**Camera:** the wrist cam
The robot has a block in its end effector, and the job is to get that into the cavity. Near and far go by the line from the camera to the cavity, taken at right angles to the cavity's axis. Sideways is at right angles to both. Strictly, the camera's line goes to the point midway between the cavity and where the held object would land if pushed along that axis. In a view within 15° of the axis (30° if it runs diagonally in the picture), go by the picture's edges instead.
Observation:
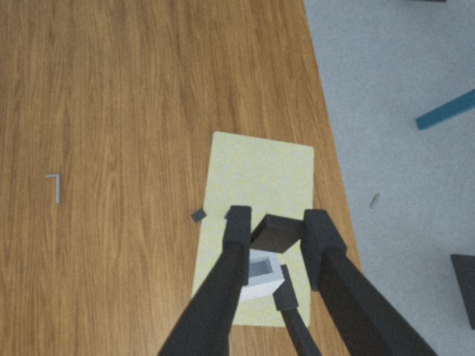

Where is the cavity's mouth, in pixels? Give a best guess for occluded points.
(252, 267)
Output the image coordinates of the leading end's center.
(264, 246)
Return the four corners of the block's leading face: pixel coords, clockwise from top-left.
(248, 239), (280, 244), (281, 253), (248, 248)
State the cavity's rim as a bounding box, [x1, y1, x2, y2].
[232, 255, 273, 280]
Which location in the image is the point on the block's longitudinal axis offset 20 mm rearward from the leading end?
(283, 227)
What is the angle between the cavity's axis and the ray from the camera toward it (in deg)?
19 degrees
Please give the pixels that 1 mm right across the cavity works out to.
1.8
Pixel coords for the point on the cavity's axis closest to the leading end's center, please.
(260, 248)
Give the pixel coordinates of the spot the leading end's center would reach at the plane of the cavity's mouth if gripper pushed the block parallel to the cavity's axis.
(255, 265)
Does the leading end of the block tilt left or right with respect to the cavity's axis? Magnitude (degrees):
left, 10 degrees
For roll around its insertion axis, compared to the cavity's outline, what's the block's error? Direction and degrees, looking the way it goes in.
Clockwise 15°
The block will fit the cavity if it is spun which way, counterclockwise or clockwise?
counterclockwise
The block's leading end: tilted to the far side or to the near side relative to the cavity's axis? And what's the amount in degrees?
near side, 6 degrees
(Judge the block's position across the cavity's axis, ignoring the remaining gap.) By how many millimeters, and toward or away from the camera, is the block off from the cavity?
2 mm away from the camera.
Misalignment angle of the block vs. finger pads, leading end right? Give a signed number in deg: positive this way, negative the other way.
-18
